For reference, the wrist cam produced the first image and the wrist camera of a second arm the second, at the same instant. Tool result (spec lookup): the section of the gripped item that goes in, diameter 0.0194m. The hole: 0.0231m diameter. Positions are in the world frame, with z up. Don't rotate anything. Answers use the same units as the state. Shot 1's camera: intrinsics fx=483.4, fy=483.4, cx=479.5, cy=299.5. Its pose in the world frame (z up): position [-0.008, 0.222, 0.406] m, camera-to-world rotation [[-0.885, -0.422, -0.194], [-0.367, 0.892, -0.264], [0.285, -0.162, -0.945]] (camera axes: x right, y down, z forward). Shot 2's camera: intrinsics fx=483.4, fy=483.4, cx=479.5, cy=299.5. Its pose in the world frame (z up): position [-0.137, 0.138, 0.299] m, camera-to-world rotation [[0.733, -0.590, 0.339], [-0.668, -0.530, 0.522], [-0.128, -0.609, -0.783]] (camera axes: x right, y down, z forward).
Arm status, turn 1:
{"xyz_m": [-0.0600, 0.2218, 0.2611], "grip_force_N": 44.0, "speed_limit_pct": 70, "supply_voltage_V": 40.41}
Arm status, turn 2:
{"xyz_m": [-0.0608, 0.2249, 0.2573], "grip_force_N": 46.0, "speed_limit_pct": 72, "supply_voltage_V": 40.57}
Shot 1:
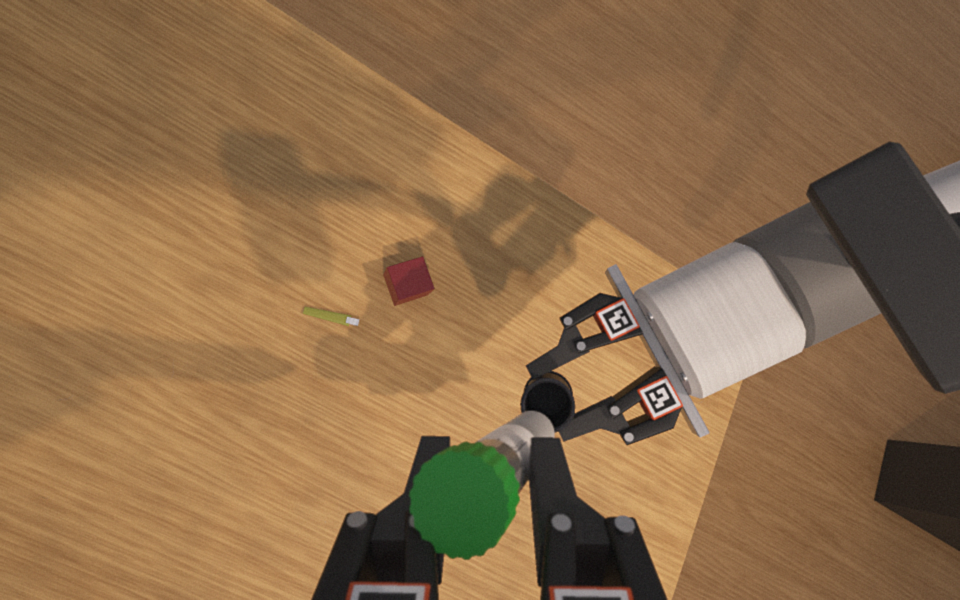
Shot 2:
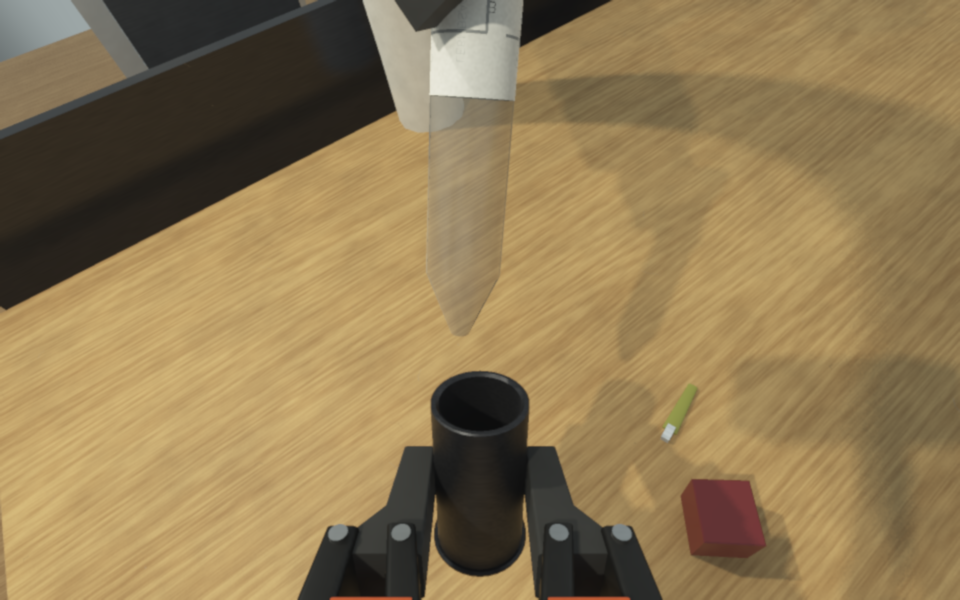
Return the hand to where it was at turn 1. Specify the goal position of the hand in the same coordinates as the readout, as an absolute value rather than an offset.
[-0.0600, 0.2218, 0.2611]
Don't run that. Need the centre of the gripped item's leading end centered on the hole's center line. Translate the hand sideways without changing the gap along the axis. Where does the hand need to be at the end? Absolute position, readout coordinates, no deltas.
[-0.0611, 0.2159, 0.2597]
